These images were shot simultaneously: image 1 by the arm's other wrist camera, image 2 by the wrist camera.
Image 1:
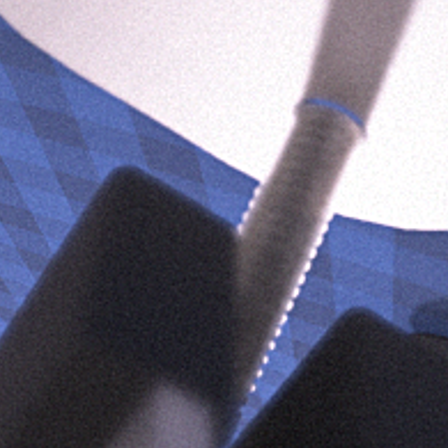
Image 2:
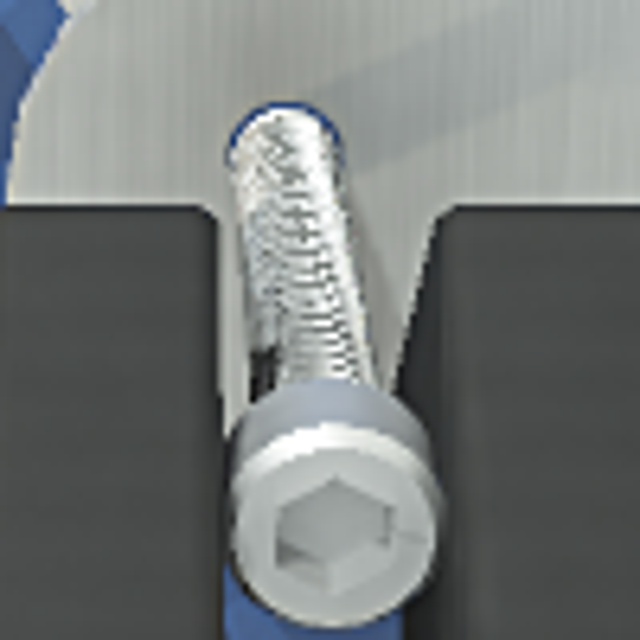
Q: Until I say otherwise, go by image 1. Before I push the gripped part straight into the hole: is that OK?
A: Yes. It's lined up and straight, so push it straight in.

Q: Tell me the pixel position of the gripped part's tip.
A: [329, 125]

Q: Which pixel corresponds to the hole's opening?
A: [330, 124]

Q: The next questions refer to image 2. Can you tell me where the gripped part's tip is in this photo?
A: [285, 156]

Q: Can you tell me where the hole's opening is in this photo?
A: [285, 155]

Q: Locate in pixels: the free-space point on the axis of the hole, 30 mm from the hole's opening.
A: [318, 416]

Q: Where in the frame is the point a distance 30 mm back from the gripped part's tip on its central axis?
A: [319, 418]

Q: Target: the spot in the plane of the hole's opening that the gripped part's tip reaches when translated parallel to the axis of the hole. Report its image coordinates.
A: [285, 155]

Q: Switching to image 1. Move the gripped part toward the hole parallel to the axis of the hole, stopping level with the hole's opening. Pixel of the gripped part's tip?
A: [330, 124]
